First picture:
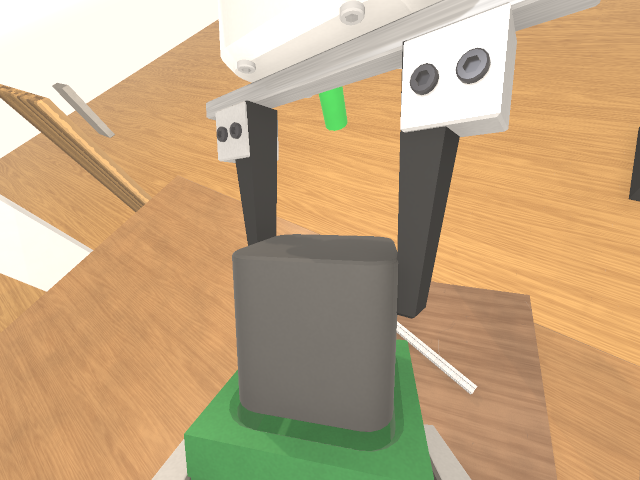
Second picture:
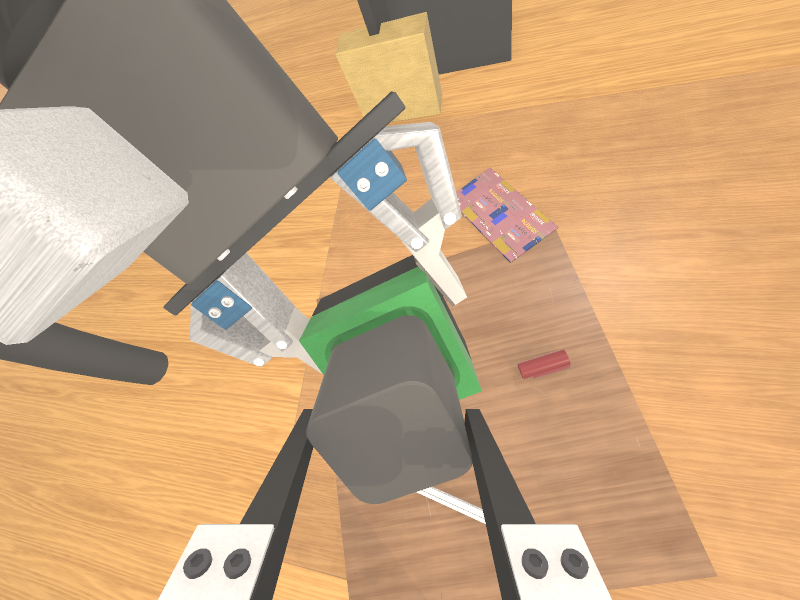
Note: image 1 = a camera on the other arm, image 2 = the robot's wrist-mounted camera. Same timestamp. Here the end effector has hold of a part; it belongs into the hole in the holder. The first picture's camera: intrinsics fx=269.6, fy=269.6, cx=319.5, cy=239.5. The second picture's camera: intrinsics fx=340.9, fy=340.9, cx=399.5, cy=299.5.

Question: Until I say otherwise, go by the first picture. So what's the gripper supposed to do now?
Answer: It's lined up and straight, so slide it straight in.
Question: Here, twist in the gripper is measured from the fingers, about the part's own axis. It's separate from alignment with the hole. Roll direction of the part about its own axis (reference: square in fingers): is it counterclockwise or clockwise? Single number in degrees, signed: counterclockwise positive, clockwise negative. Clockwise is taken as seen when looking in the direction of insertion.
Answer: 27
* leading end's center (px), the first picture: [323, 371]
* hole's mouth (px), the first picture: [323, 375]
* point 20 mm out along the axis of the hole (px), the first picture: [323, 317]
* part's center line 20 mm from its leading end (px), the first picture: [323, 312]
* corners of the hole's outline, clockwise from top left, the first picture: [282, 335], [390, 347], [398, 450], [224, 417]
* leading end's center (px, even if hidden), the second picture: [393, 369]
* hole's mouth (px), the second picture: [393, 367]
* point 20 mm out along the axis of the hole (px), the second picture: [392, 399]
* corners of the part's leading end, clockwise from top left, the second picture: [325, 350], [416, 310], [457, 386], [373, 419]
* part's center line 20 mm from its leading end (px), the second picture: [392, 402]
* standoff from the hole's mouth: 2 mm
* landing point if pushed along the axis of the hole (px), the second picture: [393, 366]
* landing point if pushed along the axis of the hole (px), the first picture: [323, 375]
